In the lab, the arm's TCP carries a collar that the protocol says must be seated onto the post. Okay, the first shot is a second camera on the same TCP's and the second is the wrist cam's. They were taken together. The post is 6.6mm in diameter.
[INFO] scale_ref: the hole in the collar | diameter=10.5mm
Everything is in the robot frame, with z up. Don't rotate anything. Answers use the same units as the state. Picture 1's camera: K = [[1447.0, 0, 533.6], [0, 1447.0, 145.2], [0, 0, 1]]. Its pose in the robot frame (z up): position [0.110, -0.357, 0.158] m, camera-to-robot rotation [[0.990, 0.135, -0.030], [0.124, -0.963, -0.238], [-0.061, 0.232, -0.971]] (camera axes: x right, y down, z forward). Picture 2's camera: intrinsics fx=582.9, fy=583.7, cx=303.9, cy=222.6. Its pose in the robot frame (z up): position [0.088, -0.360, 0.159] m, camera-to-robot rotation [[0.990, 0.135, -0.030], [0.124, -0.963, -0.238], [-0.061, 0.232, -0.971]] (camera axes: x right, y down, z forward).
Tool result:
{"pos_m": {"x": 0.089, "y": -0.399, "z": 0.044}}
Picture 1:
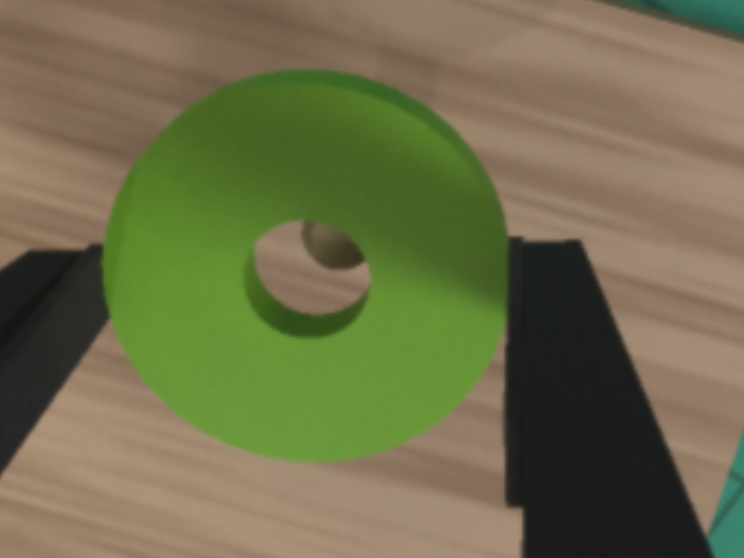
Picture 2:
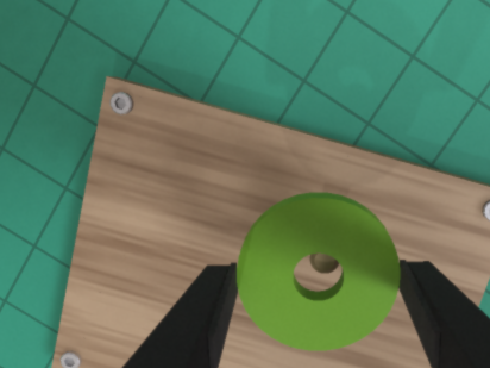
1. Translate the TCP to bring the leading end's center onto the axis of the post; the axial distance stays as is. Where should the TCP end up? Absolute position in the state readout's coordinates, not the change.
{"x": 0.090, "y": -0.398, "z": 0.044}
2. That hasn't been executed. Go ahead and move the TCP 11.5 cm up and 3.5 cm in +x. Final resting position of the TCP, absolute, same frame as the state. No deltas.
{"x": 0.124, "y": -0.399, "z": 0.159}
